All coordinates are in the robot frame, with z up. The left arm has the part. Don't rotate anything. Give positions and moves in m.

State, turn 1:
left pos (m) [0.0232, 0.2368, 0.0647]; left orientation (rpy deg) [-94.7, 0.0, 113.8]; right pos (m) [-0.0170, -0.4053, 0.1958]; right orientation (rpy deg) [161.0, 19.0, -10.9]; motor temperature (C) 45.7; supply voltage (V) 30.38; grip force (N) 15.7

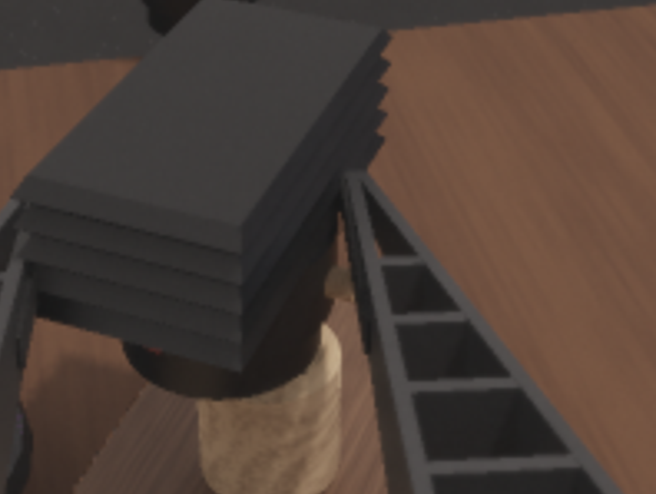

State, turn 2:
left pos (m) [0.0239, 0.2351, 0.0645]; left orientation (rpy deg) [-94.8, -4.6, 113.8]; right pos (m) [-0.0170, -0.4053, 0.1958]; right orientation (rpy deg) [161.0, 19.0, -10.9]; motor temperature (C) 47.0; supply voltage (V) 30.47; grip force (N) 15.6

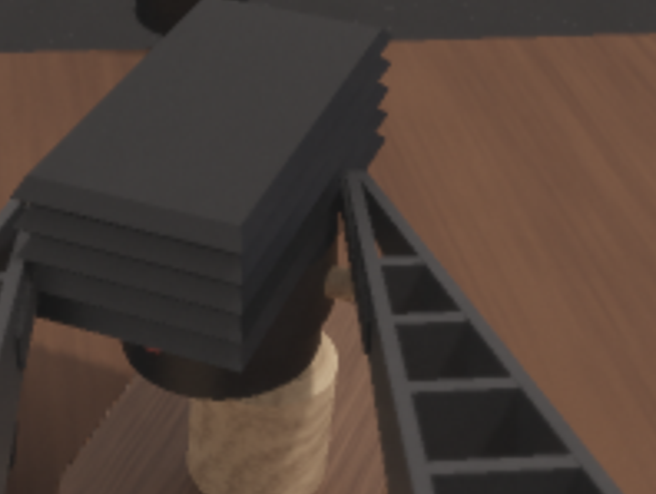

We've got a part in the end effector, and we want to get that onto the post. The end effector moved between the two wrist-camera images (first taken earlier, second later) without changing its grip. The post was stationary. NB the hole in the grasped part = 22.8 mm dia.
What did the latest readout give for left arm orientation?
[-94.8, -4.6, 113.8]
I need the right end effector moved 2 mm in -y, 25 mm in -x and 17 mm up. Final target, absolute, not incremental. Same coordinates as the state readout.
[-0.0420, -0.4073, 0.2128]
